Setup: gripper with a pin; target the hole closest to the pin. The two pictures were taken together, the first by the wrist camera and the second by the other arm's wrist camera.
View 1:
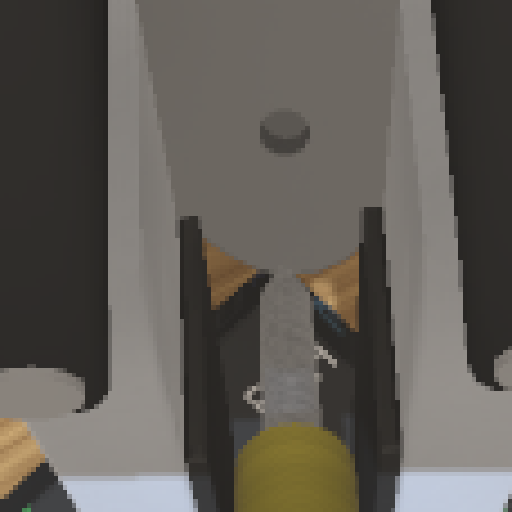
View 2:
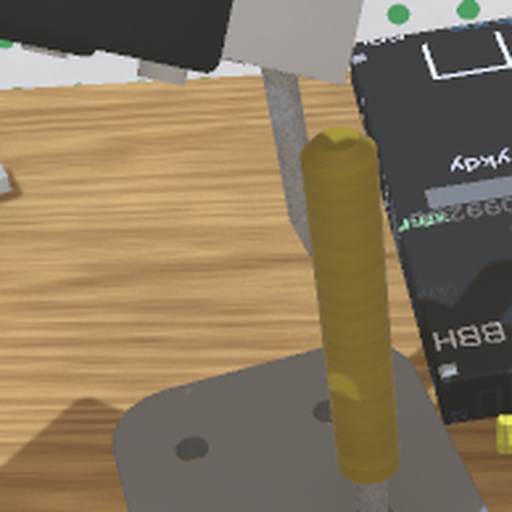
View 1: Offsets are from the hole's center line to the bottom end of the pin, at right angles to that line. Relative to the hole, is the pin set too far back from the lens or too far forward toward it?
Too far back from the lens, 1.1 mm.

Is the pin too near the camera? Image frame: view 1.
No

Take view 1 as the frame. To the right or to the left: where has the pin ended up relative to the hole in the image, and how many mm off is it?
To the right, 1.0 mm

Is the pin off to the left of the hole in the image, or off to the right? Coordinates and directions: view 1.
It's off to the right.

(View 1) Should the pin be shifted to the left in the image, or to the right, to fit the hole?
It should be shifted to the left.

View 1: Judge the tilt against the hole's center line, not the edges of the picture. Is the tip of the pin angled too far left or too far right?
Too far left
